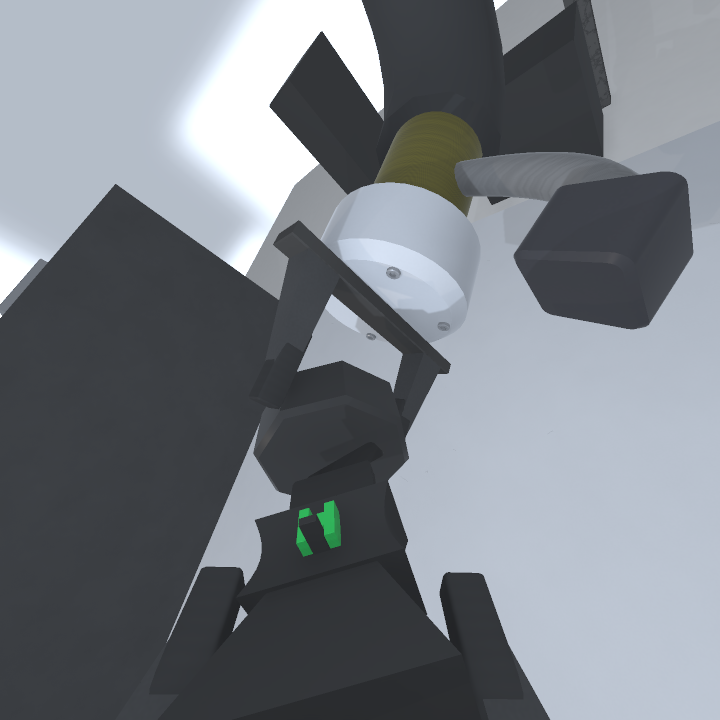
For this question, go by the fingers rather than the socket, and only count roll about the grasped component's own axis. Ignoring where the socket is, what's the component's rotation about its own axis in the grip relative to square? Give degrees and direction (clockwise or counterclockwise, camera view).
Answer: 19° counterclockwise
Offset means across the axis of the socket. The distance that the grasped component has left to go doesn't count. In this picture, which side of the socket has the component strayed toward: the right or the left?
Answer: It has strayed toward the left.
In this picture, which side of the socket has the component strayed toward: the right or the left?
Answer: It has strayed toward the left.
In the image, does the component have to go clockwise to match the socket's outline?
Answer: No.
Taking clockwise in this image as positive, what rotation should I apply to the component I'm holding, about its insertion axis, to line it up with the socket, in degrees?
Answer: -20°
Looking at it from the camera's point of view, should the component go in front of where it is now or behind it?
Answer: behind
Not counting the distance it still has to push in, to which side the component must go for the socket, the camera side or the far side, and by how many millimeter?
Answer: To the far side, 6.3 mm.
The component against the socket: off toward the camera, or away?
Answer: toward the camera
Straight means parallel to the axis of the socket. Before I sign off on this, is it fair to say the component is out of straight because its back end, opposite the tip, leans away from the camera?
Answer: No
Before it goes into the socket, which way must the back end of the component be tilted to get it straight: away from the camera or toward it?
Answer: The back end must be tilted 10° away from the camera.
